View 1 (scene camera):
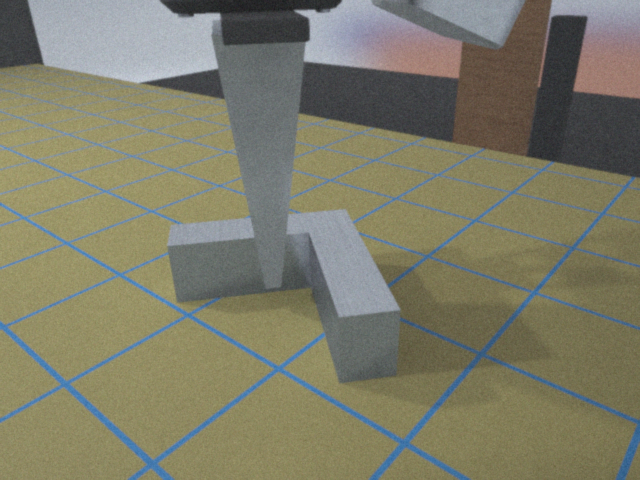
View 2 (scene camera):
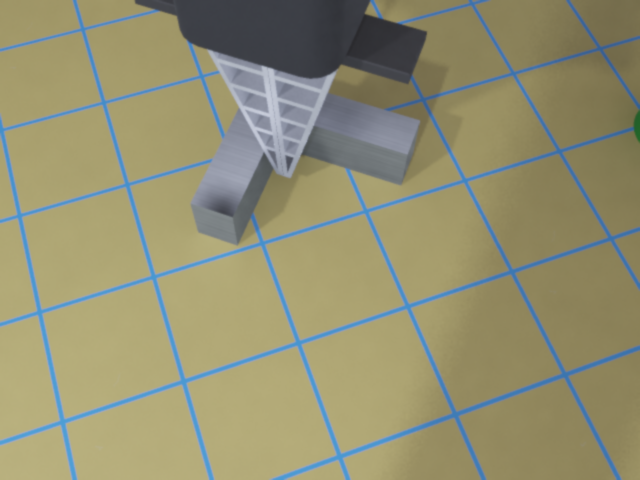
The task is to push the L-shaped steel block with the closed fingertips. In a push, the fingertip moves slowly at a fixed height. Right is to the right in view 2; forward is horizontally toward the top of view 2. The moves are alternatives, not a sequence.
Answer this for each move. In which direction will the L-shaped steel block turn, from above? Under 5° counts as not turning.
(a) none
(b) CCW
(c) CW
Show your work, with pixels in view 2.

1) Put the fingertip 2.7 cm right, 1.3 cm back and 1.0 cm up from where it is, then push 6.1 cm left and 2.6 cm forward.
Center of mass: (293, 147)
Path: (339, 182) to (218, 137)
Looking along the push, its line passes 1.3 cm left of the center of mass.
Pushing on the left turns it clockwise.
Answer: c

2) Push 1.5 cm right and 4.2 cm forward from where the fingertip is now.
Center of mass: (293, 147)
Path: (286, 170) to (316, 103)
Looking along the push, its line passes 0.1 cm right of the center of mass.
That leaves almost no lever to turn it.
Answer: a
